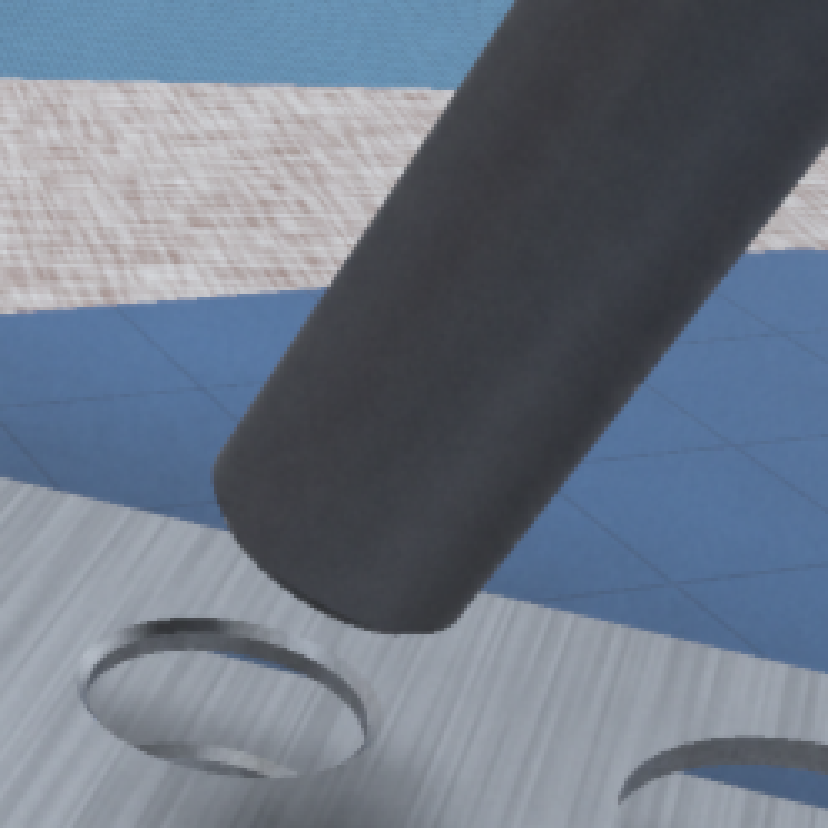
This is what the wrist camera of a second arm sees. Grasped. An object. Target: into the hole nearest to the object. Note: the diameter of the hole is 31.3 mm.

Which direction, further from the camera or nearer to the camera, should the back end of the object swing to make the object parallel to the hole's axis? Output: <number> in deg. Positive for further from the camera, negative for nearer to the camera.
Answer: 3

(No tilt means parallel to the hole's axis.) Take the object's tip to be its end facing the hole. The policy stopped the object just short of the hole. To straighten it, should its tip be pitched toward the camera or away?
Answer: Its tip should be pitched toward the camera.

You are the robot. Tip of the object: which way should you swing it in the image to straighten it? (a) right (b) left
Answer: a

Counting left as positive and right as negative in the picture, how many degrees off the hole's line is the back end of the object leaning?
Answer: -22°

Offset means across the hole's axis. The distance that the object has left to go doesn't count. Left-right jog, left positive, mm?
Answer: 8 mm

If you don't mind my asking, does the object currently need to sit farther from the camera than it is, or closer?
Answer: closer

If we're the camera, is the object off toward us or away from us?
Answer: away from us

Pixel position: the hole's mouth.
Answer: [228, 693]

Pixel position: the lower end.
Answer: [329, 548]

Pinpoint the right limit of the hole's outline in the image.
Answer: [369, 718]

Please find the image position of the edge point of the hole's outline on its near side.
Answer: [212, 766]

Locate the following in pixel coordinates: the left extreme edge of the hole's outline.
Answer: [89, 669]

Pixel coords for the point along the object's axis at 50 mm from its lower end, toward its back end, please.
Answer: [608, 157]

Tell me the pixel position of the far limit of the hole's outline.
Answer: [242, 626]

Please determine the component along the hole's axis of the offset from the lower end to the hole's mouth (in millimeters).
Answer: 18 mm

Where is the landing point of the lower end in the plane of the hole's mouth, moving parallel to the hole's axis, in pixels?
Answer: [301, 687]

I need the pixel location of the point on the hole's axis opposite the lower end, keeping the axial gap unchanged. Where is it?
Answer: [253, 553]
